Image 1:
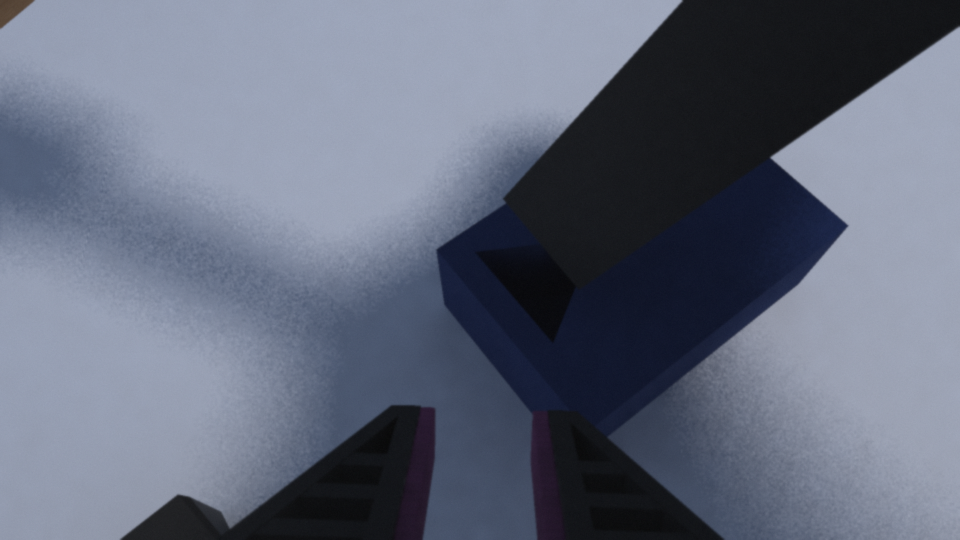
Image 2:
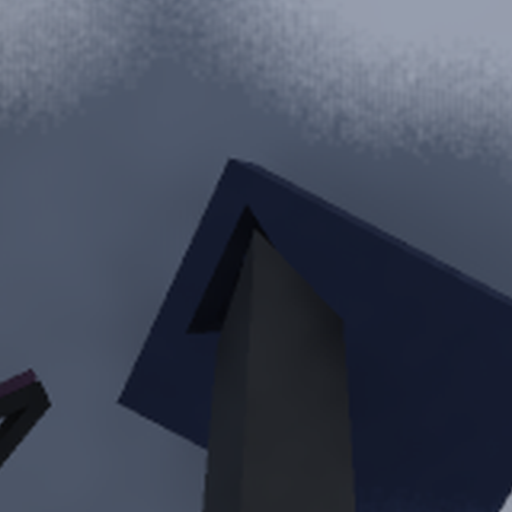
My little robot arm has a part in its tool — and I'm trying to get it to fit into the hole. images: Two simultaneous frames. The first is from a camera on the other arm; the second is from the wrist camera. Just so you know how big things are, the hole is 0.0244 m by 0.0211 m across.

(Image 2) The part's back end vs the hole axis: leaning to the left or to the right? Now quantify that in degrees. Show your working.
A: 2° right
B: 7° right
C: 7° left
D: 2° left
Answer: Tip at (272, 296)
50 mm back along its center line: (267, 458)
If it were straight, that would be at (214, 317)
The difference has a component of 47.4 px to the right
At about 7.49 px/mm, that's 47.4 / 7.49 = 6.3 mm
Its back end leans asin(6.3 / 50) = 7° that way, so its tip points to the left
Answer: B
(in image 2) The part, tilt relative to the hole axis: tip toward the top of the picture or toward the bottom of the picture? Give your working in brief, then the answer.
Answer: Tip at (272, 296)
50 mm back along its center line: (267, 458)
If it were straight, that would be at (214, 317)
The difference has a component of 143.9 px toward the bottom of the picture
At about 7.62 px/mm, that's 143.9 / 7.62 = 18.9 mm
Its back end leans asin(18.9 / 50) = 22° that way, so its tip points toward the top of the picture
Answer: Up
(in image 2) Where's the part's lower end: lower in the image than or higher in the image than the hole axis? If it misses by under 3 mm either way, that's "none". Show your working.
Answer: Tip at (272, 296), hole at (251, 288)
Gap along the axis ≈ 10.8 mm
Pushed straight in, it lands at (281, 293)
Its miss has a component of 4.1 px toward the bottom of the picture
Scale that way ≈ 6.03 px/mm
Offset = 4.1 / 6.03 = 0.7 mm
Answer: none
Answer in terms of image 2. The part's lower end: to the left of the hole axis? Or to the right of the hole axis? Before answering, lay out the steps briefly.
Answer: Tip at (272, 296), hole at (251, 288)
Gap along the axis ≈ 10.8 mm
Pushed straight in, it lands at (281, 293)
Its miss has a component of 29.7 px to the right
Scale that way ≈ 5.82 px/mm
Offset = 29.7 / 5.82 = 5.1 mm
Answer: Right
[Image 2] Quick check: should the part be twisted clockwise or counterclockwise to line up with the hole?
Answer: clockwise
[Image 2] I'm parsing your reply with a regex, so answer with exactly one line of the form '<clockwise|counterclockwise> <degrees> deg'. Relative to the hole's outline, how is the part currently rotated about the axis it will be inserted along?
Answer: counterclockwise 7 deg
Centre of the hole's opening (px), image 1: (540, 276)
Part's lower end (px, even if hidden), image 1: (559, 229)
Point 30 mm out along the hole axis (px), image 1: (551, 192)
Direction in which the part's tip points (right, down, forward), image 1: [-0.37, 0.37, 0.85]
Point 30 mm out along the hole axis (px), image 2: (219, 298)
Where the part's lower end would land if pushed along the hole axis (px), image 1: (554, 256)
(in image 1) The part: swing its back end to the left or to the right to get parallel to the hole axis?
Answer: Left
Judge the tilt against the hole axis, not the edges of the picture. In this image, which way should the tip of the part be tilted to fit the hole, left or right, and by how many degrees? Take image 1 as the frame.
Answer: Right, 23 degrees
